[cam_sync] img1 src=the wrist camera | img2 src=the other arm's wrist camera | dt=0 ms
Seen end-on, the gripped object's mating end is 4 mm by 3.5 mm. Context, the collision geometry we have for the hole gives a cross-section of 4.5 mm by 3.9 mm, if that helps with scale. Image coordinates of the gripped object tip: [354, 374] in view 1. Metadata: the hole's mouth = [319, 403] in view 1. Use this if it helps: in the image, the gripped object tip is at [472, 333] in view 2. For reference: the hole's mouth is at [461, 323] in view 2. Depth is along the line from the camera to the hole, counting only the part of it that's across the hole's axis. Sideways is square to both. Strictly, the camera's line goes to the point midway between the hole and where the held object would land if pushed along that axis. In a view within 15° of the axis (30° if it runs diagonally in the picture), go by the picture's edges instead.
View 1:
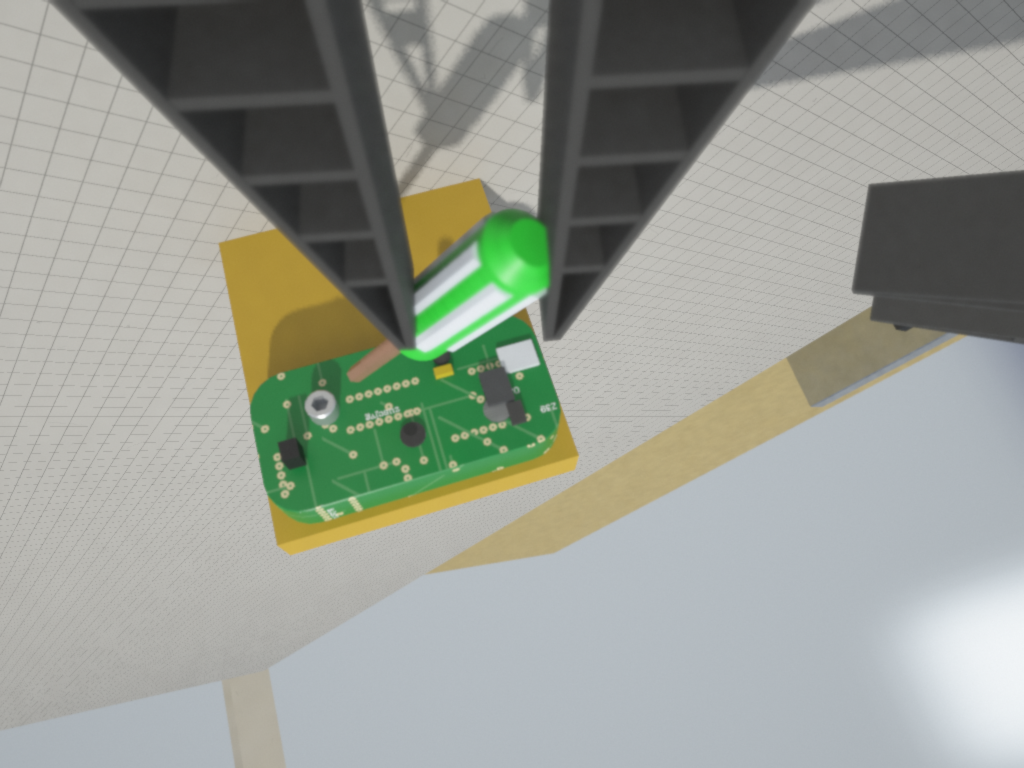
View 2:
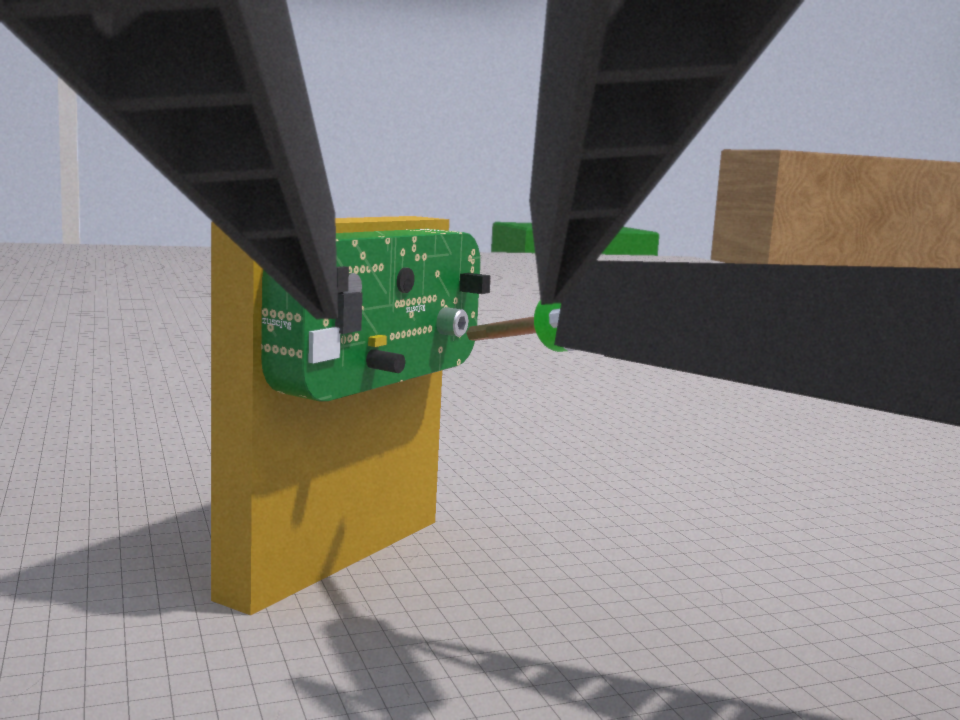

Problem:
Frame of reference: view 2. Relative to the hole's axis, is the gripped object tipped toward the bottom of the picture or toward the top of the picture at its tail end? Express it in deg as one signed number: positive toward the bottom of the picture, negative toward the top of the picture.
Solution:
-9

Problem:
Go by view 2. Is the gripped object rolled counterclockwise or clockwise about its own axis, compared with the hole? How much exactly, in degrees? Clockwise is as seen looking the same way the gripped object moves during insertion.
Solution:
Clockwise, 13 degrees

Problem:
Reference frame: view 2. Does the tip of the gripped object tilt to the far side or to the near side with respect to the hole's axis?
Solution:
Far side

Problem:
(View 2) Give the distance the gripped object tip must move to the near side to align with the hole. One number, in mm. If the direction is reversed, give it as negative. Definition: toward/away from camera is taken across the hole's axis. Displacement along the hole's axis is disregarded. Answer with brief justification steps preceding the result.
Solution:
View 2: tip at [472, 333], hole at [461, 323]
View 1: tip at [354, 374], hole at [319, 403]
Let g be the gap along the axis, d the offset away from view 2's camera, and s the offset downward in view 2
s ≈ 2.3 mm
In view 2 it looks 3.1 mm out along the axis: 0.85 g + 0.52 d = 3.1
In view 1 it looks 10.4 mm across the axis (right is positive): -0.89 d + 0.45 s = 10.4
Solving: g = 10.1 mm, d = -10.5 mm
Final answer: -10.5
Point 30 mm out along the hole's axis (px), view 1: [289, 352]
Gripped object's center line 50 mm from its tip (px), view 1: [444, 307]
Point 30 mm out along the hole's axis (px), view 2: [559, 338]
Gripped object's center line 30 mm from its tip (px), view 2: [538, 324]
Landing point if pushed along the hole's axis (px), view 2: [440, 328]
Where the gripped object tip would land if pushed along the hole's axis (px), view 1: [361, 390]
